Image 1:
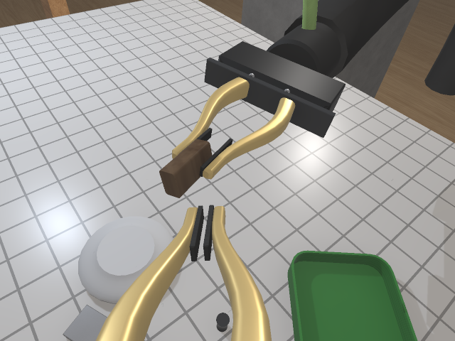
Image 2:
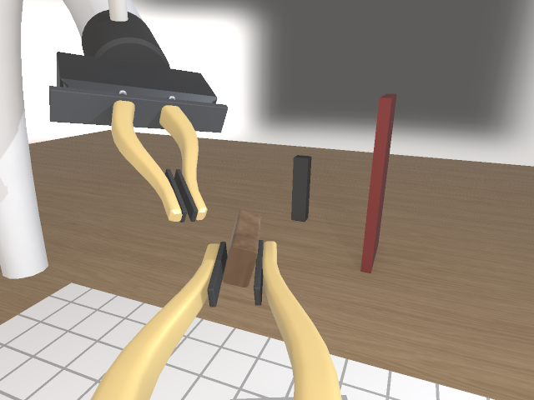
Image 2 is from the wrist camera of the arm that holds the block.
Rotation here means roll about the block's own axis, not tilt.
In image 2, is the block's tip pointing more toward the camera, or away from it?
Away

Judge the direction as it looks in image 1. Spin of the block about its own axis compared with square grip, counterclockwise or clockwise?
Counterclockwise
